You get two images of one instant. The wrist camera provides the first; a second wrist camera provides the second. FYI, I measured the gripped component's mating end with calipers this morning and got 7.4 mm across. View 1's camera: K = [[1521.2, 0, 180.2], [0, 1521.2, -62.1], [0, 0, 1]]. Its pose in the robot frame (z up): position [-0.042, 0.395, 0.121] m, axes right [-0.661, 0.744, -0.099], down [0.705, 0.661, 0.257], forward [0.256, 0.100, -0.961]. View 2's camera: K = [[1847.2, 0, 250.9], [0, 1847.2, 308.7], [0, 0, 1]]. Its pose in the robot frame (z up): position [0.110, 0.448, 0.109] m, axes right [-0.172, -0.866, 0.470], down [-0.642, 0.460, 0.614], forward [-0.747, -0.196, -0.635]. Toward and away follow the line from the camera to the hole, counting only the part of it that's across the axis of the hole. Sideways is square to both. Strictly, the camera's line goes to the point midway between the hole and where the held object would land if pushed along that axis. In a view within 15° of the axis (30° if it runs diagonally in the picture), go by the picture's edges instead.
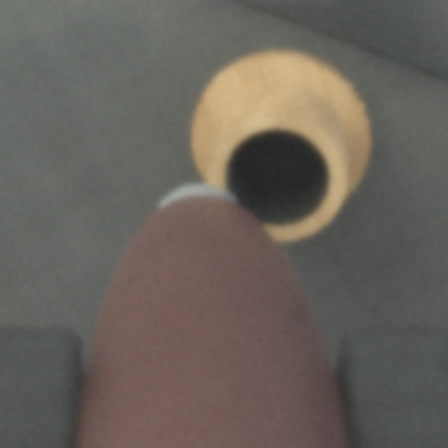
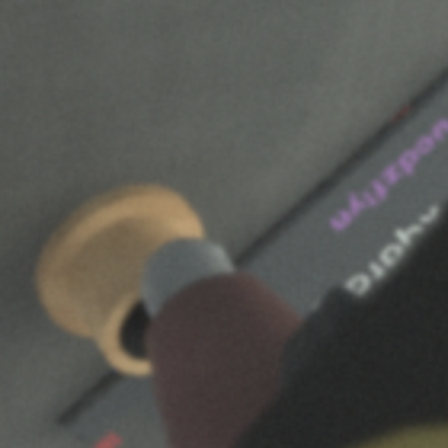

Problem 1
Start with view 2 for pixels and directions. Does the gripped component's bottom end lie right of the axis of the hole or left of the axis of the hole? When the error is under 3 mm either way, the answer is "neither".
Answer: Right
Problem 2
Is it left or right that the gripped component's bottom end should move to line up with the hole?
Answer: Left
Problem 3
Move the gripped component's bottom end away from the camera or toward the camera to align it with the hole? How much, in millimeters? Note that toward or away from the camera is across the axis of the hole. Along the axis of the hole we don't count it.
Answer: 6 mm away
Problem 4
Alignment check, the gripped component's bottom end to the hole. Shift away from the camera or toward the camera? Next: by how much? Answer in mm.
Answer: 6 mm away
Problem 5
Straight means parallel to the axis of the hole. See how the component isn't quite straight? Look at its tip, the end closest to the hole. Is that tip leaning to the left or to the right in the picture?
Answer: Right
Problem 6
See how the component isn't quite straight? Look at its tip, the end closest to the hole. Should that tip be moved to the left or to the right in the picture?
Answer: Left
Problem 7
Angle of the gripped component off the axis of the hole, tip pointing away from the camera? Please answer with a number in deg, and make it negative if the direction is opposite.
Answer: -3
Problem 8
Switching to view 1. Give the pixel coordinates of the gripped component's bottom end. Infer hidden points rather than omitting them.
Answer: x=199, y=219
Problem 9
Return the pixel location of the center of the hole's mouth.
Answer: x=277, y=177
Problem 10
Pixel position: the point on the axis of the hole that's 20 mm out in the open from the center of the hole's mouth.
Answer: x=265, y=300
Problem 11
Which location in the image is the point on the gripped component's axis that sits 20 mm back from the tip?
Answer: x=206, y=352
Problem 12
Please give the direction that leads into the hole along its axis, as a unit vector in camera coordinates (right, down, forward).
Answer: [0.10, -0.26, 0.96]
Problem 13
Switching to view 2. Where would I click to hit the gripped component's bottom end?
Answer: x=176, y=263
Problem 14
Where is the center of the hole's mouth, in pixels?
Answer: x=163, y=322
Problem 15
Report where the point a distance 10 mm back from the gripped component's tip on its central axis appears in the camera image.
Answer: x=225, y=352
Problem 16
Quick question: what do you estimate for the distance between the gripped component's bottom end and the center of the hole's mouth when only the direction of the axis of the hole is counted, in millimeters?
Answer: 1
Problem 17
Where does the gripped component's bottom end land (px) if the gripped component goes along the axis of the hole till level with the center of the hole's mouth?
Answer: x=171, y=256
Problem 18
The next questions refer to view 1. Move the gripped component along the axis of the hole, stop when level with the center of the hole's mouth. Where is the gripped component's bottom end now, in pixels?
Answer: x=200, y=214
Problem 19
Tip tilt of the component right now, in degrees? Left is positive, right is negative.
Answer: +6°
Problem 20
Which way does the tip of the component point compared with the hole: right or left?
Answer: Left
